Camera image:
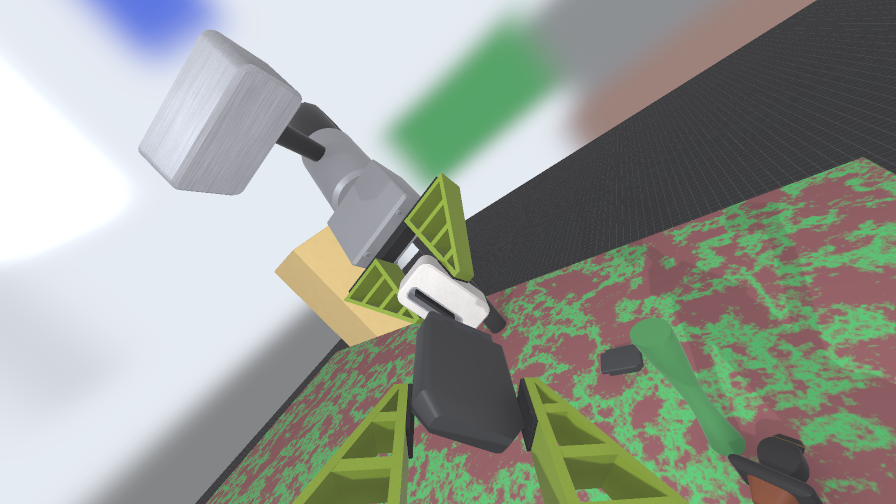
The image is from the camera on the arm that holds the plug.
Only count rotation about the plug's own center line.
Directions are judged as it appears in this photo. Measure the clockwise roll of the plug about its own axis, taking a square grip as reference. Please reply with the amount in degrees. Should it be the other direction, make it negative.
28
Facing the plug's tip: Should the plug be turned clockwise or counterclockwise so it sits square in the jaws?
Clockwise
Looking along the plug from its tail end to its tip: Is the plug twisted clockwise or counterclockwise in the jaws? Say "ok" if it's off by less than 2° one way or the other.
Clockwise
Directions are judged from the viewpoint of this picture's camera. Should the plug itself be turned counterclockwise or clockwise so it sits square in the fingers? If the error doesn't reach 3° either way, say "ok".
Counterclockwise
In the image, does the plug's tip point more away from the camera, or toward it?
Away
